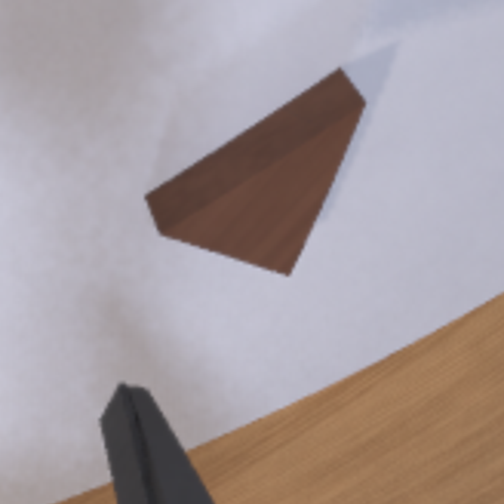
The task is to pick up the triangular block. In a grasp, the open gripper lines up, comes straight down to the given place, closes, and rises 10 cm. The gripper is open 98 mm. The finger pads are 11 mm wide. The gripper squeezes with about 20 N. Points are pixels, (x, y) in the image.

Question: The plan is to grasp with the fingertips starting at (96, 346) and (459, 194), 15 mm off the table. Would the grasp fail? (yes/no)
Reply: yes
